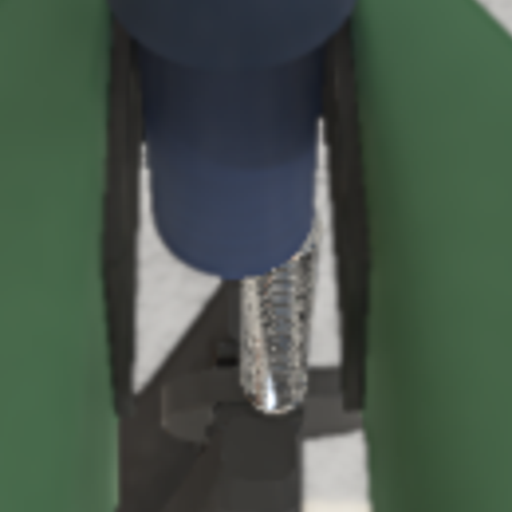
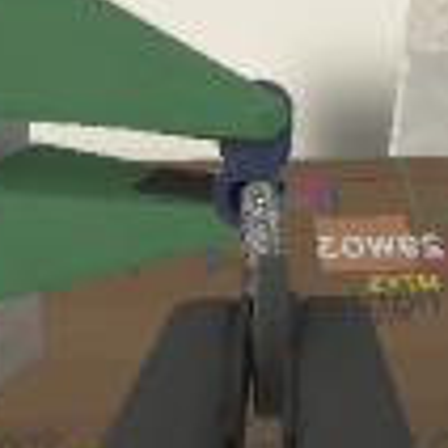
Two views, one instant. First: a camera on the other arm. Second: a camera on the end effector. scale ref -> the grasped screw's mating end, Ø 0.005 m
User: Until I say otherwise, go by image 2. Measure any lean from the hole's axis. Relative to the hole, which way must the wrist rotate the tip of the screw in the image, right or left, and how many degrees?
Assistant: Right, 5 degrees
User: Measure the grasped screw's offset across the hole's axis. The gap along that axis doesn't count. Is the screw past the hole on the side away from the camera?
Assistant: No
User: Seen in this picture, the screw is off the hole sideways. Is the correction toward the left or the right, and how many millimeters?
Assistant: Toward the left, 1.8 mm
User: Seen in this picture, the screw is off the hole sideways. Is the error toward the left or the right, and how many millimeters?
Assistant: Toward the right, 1.8 mm
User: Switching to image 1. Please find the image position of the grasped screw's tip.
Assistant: (283, 223)
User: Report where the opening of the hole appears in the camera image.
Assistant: (232, 206)
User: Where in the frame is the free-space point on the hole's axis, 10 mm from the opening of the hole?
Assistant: (233, 278)
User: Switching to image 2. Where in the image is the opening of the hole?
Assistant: (244, 199)
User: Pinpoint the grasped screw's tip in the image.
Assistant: (258, 196)
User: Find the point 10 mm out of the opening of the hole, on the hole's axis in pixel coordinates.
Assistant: (240, 225)
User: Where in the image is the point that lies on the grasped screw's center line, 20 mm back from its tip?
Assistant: (262, 256)
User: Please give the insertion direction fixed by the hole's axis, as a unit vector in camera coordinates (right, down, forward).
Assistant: [-0.02, -0.33, 0.94]
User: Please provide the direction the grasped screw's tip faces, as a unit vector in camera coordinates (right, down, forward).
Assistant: [-0.10, -0.33, 0.94]
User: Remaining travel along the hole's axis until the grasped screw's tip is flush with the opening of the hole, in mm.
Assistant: 6.9 mm
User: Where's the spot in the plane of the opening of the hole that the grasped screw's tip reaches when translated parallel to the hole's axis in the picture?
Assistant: (261, 179)
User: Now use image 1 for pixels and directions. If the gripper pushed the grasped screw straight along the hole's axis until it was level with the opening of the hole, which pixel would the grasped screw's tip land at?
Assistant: (285, 171)
